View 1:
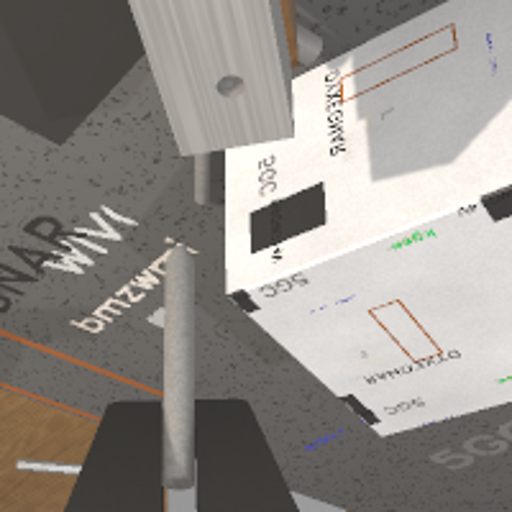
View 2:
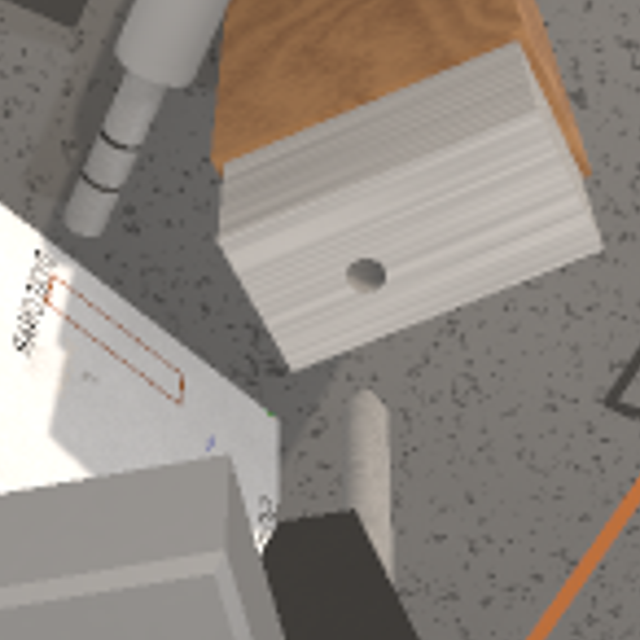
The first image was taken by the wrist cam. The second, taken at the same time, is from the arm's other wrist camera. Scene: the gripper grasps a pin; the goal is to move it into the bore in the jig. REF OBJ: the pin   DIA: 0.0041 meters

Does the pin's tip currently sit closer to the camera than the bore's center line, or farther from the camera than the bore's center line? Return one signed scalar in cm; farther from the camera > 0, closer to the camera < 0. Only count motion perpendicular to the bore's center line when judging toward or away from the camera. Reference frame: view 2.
-0.73

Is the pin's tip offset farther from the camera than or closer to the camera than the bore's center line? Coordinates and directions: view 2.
closer

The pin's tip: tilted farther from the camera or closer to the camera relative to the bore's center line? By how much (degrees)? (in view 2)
1° closer

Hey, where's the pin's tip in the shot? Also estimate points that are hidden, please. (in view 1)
(180,249)

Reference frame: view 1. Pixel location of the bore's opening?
(230,86)

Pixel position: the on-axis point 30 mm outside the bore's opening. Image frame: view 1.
(233,244)

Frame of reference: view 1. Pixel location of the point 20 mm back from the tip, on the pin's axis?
(179,375)

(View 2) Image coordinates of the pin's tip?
(365,399)

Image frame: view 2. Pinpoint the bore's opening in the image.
(365,275)

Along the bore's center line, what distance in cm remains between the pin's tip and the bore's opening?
3.12 cm

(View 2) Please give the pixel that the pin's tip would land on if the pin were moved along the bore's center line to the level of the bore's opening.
(354,218)

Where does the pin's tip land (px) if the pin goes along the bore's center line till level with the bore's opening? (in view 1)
(182,85)

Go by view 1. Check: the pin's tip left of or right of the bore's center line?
left
